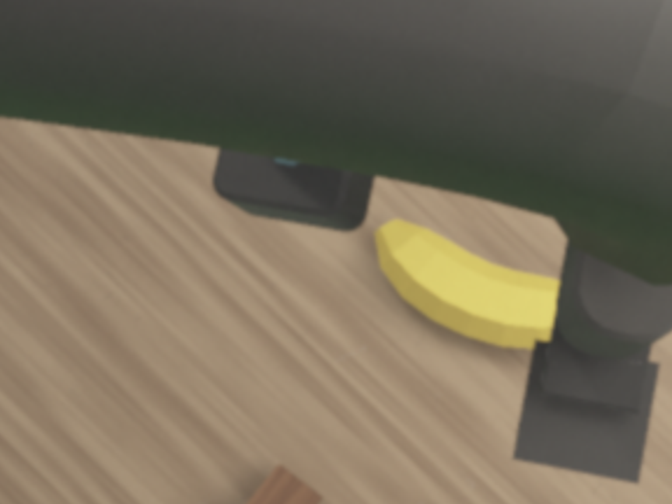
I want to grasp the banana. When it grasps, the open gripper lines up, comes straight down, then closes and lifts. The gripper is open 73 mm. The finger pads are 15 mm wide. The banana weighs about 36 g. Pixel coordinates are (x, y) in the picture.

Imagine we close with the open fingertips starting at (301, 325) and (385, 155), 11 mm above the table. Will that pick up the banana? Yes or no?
No
